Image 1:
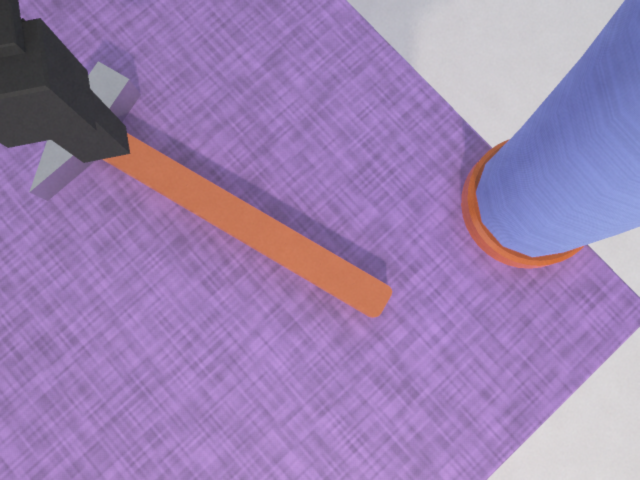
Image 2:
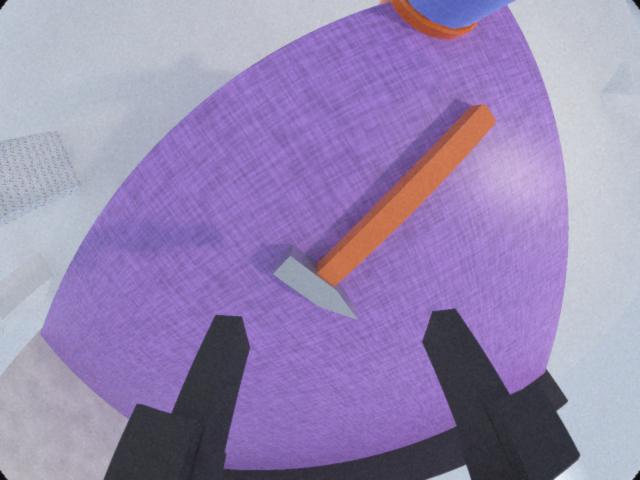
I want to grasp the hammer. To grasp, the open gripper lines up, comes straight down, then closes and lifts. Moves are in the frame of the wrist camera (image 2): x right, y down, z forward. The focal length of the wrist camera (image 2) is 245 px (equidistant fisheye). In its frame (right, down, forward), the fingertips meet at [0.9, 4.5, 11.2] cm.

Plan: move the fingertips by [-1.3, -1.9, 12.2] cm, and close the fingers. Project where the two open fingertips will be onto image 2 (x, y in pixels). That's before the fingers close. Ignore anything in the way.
[269, 267] and [362, 266]

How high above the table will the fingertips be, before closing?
1.1 cm

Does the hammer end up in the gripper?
Yes

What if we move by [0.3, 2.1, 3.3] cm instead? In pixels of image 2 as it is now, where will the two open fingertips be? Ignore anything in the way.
[267, 343] and [407, 339]

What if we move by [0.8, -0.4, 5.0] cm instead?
[278, 299] and [408, 296]

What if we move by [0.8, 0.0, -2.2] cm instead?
[250, 351] and [459, 339]

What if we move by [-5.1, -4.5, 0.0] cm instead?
[157, 241] and [327, 239]
